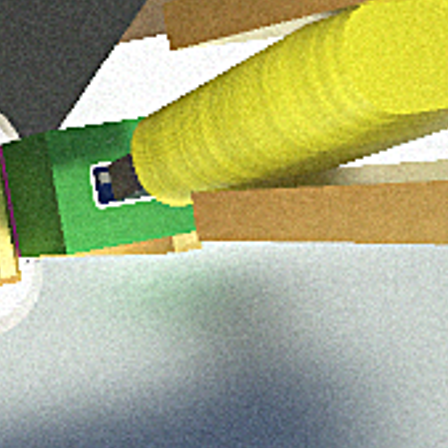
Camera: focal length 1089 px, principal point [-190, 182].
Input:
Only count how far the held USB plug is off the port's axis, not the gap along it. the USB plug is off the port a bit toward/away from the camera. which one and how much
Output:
toward, 3.4 mm
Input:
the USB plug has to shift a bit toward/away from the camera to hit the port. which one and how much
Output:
away, 3.4 mm
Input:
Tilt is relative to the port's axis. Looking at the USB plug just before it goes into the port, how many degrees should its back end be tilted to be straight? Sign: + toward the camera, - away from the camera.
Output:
-4.8°
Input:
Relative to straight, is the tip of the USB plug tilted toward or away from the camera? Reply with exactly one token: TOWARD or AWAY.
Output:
AWAY
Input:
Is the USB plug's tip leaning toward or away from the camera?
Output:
It's leaning away from the camera.
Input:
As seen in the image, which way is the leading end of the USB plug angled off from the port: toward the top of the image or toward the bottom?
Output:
bottom
